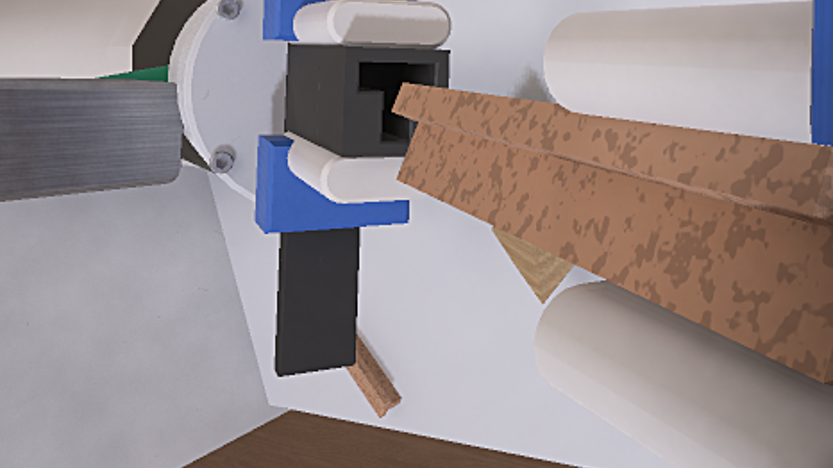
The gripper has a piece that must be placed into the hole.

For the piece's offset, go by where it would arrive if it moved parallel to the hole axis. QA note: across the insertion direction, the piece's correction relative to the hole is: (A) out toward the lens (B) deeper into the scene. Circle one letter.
B
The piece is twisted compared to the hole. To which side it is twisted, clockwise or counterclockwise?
Clockwise
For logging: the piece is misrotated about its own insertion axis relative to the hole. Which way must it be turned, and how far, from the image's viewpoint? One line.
counterclockwise 21 degrees
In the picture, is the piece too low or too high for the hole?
It's too low in the picture.
